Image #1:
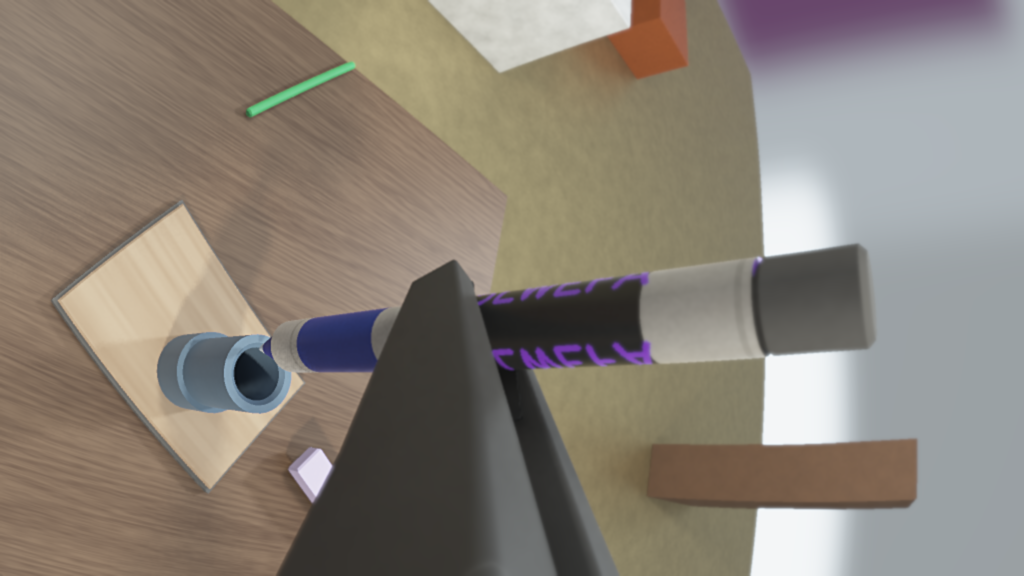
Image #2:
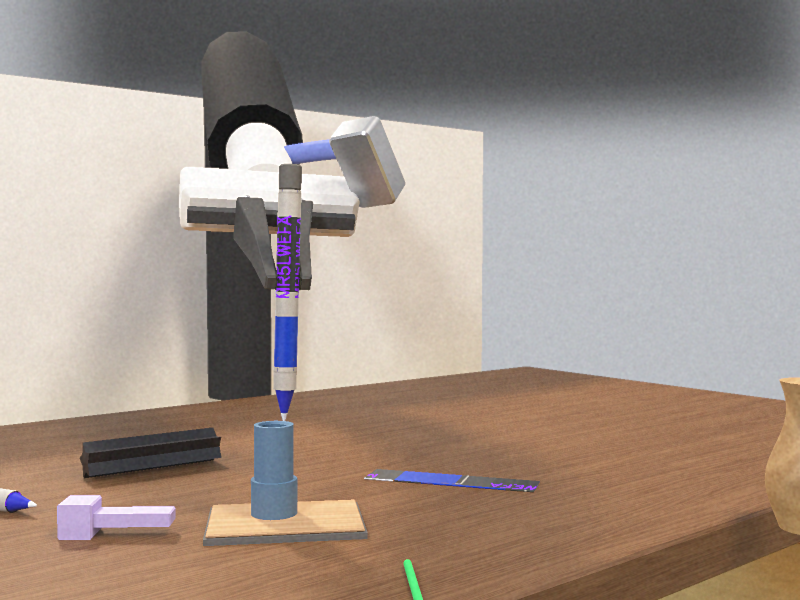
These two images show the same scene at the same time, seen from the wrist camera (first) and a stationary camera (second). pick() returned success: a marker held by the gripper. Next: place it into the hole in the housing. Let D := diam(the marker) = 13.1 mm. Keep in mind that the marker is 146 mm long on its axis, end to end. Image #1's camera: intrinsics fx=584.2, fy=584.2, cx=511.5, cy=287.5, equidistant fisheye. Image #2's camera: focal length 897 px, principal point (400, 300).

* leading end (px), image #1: (261, 348)
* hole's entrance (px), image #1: (258, 374)
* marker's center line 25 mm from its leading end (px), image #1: (306, 345)
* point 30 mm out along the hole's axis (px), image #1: (318, 375)
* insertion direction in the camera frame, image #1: [-0.81, 0.10, 0.58]
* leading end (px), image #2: (284, 420)
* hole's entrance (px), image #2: (273, 424)
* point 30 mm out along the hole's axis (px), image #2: (273, 372)
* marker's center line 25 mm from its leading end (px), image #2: (285, 376)
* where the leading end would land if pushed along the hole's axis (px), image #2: (284, 425)
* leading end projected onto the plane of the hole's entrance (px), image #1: (256, 348)
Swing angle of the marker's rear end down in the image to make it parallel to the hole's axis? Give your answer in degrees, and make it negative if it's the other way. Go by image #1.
0
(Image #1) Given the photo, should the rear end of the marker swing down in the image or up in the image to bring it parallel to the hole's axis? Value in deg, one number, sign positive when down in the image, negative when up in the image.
0
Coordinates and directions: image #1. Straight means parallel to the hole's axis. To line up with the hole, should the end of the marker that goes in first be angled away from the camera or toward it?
toward
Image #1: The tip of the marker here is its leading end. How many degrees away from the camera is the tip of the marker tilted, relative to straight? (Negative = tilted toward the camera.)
2°
